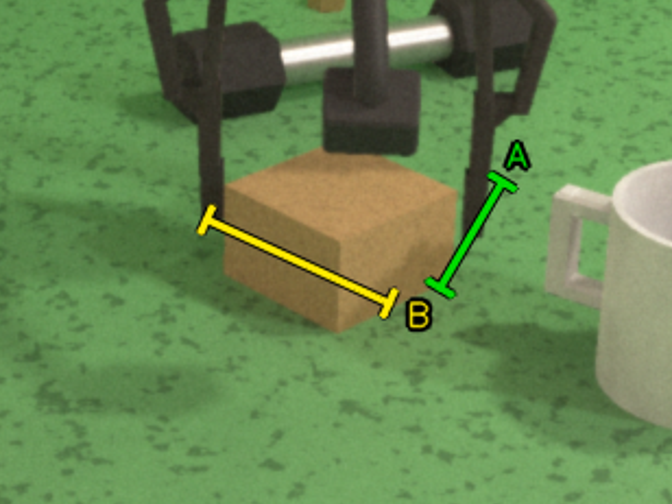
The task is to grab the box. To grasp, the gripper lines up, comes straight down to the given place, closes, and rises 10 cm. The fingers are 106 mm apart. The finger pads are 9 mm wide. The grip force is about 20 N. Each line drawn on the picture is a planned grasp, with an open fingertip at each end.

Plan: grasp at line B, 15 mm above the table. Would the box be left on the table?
No.
